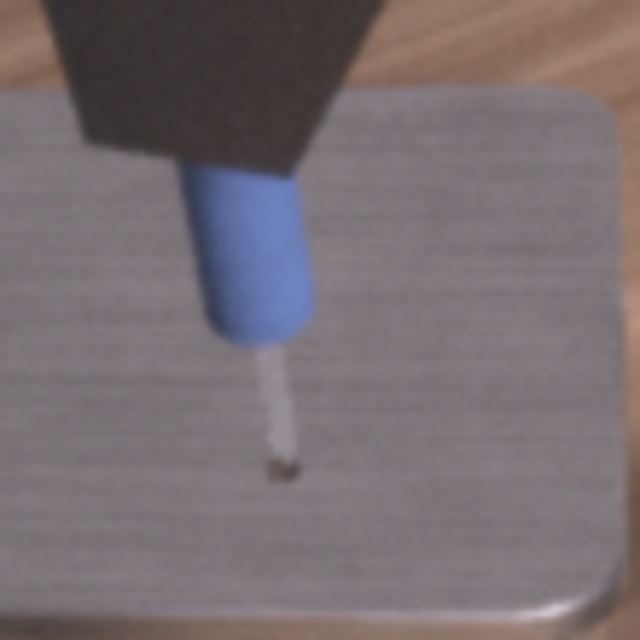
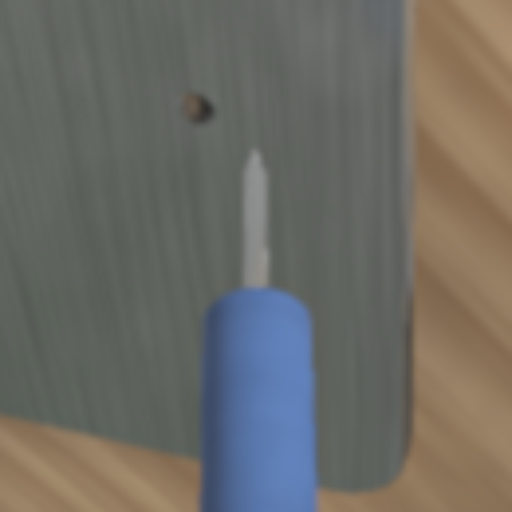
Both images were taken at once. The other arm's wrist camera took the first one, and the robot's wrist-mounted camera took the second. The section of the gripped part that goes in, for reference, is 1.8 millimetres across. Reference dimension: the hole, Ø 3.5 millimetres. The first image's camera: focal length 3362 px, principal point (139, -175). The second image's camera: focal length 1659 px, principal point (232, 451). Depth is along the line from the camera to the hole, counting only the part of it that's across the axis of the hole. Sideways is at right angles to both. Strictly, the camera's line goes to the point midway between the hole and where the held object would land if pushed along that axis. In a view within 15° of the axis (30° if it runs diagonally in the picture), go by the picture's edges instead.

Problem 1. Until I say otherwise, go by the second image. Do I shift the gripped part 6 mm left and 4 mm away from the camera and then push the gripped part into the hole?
Not yet. Tilt the gripped part's rear end 18° left and 7° away from the camera, pivoting on its leading end. Then make that move, and guide it straight in.
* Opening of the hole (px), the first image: (280, 471)
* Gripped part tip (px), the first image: (287, 463)
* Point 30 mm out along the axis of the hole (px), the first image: (257, 135)
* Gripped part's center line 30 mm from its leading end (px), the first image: (241, 201)
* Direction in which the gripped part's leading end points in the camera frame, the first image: [0.14, 0.74, 0.65]
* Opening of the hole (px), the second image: (196, 109)
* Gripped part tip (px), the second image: (254, 151)
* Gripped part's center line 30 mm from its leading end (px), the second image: (257, 441)
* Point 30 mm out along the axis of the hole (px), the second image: (61, 362)
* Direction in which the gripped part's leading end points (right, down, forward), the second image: [0.00, -0.80, 0.60]
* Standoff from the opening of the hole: 5 mm
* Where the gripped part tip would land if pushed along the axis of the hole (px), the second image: (275, 109)
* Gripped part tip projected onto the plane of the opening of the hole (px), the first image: (292, 523)
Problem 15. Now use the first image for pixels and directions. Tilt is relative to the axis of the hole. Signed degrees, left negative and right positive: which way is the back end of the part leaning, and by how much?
-4°
